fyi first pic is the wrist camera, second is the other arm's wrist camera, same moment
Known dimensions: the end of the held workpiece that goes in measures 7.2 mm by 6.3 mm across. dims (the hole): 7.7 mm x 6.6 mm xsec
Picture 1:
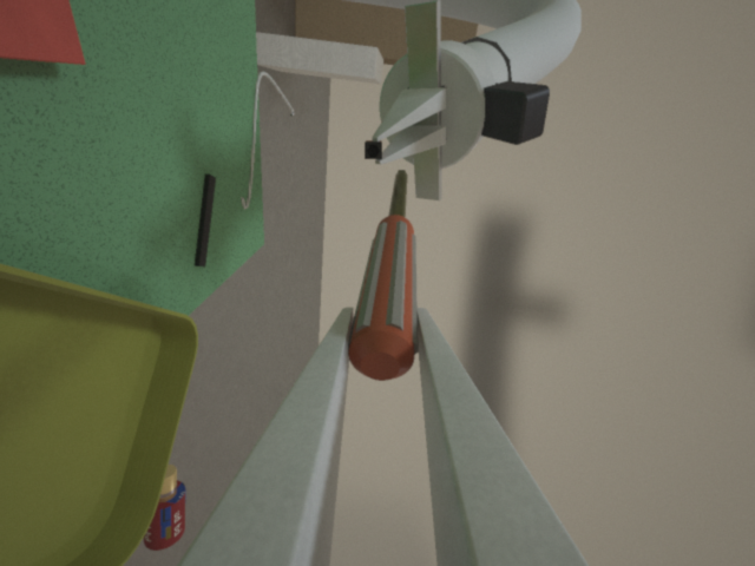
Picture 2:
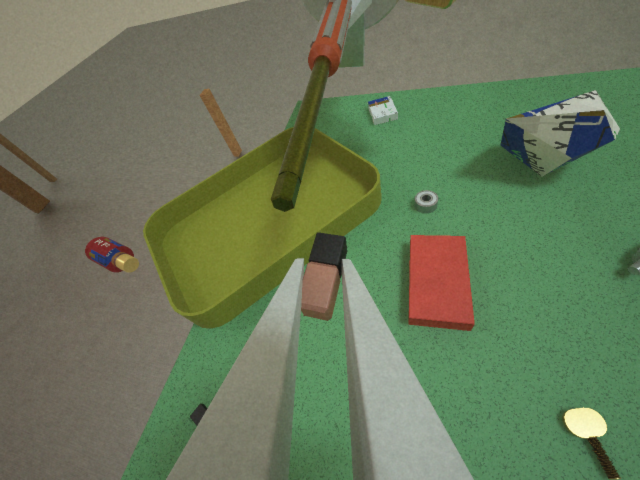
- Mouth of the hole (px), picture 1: (373, 150)
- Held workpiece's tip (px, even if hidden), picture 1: (401, 175)
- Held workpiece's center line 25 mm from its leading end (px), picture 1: (400, 187)
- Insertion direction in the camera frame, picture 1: [0.00, -0.42, 0.91]
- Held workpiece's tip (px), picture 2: (282, 204)
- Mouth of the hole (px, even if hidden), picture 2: (332, 242)
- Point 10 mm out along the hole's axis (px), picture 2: (339, 217)
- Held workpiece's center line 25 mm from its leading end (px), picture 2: (298, 148)
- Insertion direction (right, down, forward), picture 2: [-0.25, 0.85, -0.46]
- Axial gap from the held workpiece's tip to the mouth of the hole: 1 mm
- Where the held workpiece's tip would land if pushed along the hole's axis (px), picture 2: (281, 206)
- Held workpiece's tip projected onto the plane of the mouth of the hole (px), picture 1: (401, 174)

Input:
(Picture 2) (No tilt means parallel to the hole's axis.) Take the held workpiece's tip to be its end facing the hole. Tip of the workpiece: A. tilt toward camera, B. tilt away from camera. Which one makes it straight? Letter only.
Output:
B

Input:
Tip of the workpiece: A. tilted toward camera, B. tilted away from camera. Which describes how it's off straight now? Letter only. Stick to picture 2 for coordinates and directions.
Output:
A

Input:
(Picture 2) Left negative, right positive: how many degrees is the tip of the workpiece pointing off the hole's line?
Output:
5°

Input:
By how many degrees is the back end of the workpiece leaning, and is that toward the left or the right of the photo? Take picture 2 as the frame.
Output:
5°, toward the left.

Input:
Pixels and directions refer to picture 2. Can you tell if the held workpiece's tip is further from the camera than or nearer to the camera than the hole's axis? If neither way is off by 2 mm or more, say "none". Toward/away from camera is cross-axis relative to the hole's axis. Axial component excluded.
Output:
Nearer

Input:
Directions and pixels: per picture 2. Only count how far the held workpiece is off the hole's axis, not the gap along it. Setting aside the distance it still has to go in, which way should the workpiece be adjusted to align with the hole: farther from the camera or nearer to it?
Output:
Farther
